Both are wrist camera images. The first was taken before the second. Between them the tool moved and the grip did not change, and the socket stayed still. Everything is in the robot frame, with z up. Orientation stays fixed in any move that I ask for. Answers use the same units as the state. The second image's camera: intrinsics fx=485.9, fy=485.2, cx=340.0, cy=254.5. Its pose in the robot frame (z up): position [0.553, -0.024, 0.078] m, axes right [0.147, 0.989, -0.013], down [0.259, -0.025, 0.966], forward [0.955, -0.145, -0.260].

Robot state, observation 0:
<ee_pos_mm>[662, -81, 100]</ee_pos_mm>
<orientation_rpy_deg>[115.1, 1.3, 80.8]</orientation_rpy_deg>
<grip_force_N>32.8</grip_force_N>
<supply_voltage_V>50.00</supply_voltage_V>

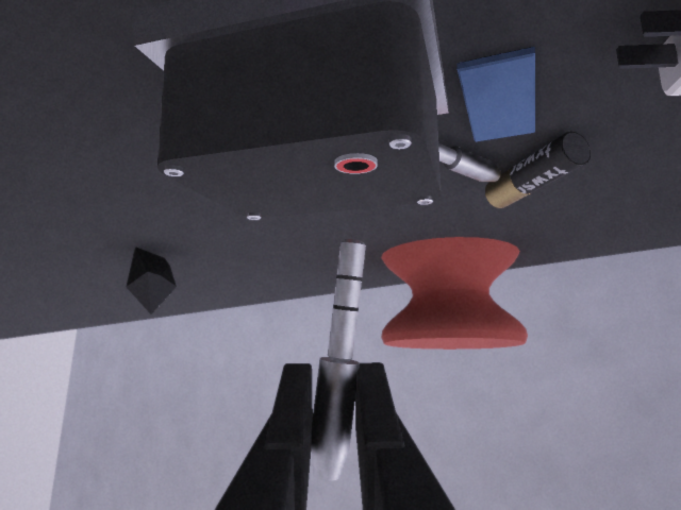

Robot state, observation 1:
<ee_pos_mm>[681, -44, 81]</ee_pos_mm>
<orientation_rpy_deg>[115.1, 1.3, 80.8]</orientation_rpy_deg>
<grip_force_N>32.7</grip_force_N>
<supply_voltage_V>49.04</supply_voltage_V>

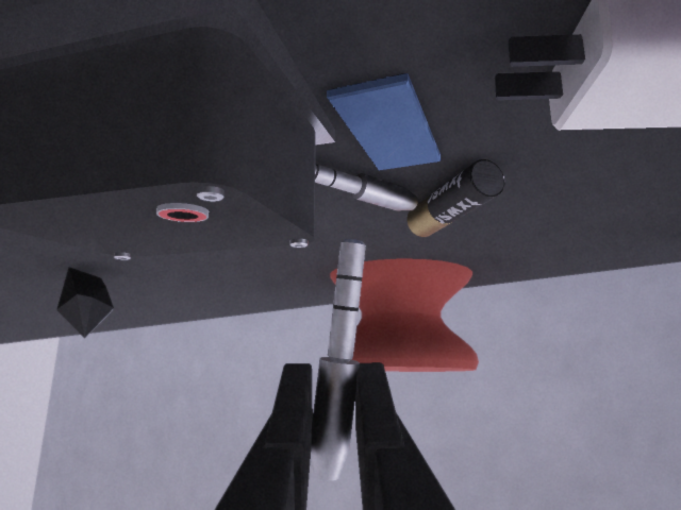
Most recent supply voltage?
49.04 V

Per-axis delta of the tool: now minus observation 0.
[19, 37, -19]

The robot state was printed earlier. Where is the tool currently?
[681, -44, 81]

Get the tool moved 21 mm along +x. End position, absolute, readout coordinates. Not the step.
[702, -44, 81]
